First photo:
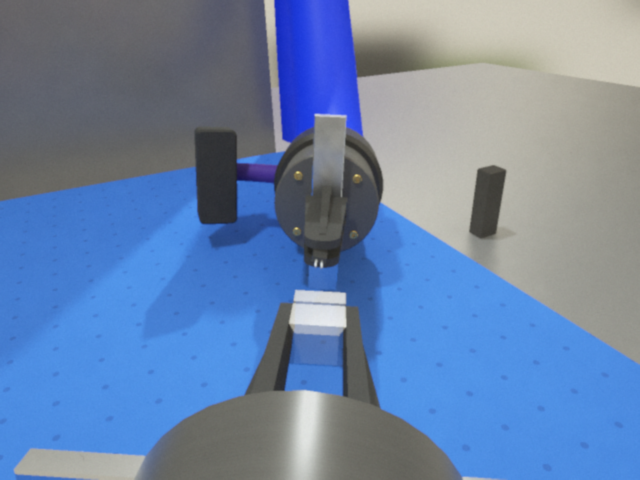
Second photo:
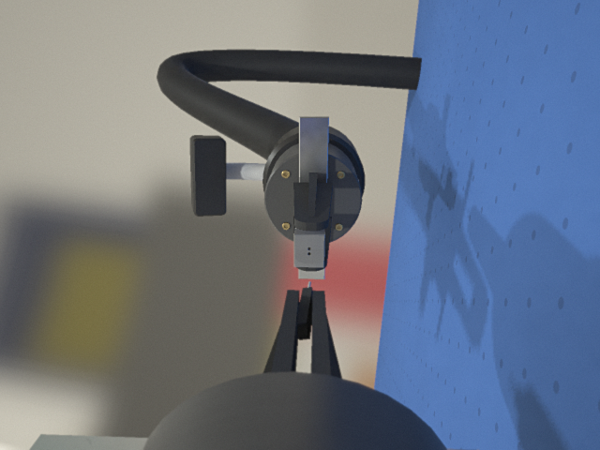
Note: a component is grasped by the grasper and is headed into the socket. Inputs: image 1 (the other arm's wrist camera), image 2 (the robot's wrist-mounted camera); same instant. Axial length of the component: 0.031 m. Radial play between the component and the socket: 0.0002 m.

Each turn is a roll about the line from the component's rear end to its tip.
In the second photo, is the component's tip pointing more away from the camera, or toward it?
Away
